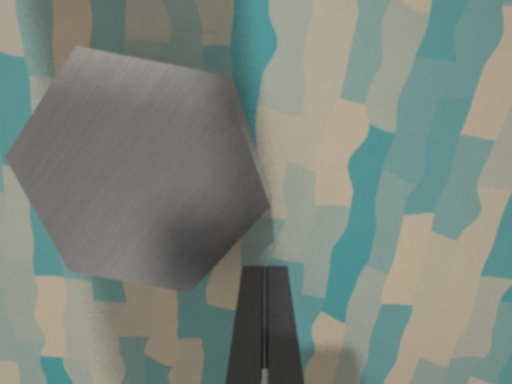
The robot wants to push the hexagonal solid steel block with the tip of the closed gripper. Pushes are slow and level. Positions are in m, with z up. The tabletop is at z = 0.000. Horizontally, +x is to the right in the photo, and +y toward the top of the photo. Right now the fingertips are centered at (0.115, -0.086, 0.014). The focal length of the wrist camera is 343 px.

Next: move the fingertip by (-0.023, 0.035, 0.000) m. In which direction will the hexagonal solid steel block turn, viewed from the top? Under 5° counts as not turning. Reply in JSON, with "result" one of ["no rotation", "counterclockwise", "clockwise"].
{"result": "counterclockwise"}
